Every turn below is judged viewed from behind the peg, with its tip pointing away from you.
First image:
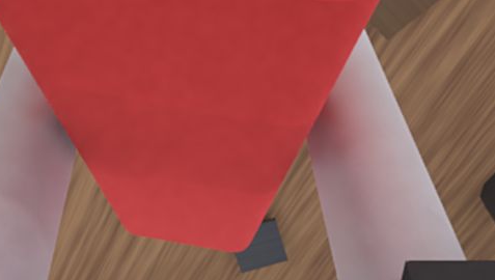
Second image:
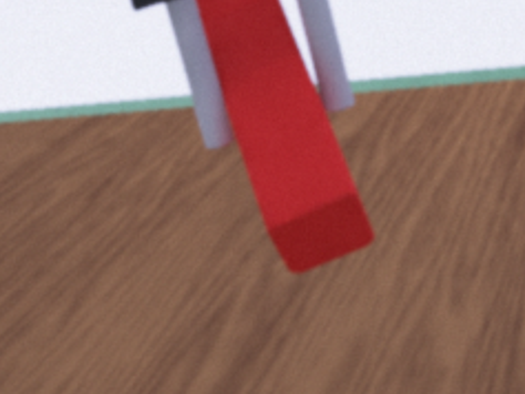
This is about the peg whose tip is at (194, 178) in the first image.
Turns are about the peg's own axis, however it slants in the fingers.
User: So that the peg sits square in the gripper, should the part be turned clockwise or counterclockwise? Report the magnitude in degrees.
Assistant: Counterclockwise, 9°
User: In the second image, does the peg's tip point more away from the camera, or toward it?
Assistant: Toward
